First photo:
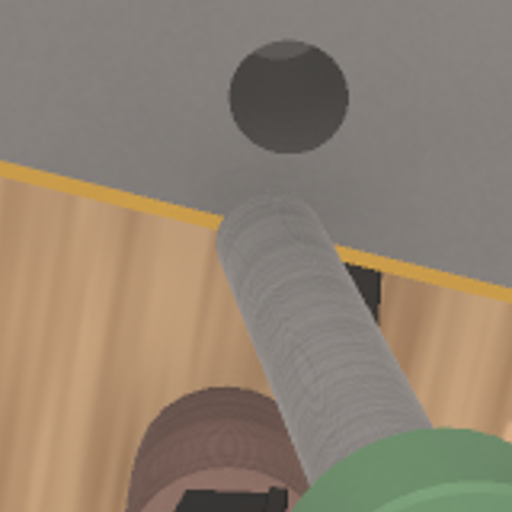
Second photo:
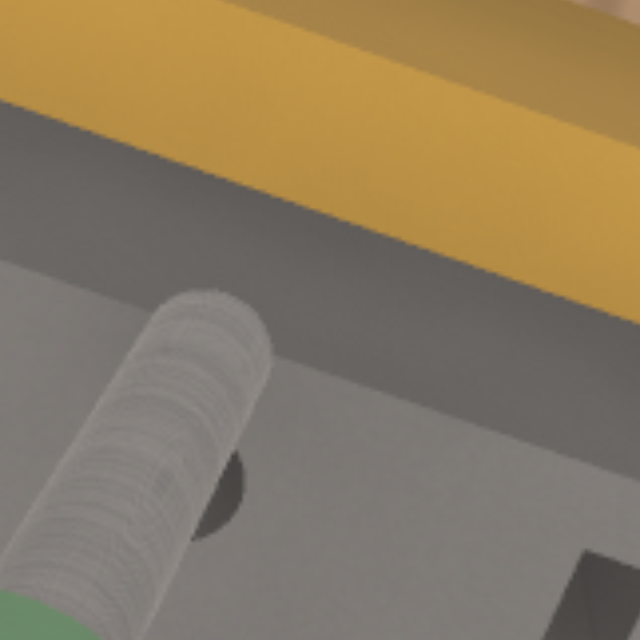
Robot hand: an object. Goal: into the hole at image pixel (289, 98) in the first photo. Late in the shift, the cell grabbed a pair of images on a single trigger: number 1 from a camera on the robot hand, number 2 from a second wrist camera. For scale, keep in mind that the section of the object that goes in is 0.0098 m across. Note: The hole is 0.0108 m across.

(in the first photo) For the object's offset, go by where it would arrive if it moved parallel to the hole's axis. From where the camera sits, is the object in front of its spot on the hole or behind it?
behind

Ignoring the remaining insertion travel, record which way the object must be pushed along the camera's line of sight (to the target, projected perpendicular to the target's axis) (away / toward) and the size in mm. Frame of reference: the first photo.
Toward, 12 mm

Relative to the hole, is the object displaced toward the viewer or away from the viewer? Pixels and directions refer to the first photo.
Away from the viewer

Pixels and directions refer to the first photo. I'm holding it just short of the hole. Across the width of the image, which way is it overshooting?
To the left.

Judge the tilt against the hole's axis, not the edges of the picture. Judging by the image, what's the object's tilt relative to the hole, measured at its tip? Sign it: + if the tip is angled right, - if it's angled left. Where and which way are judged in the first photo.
-8°

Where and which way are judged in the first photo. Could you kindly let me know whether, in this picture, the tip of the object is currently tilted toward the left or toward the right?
The tip is tilted toward the left.
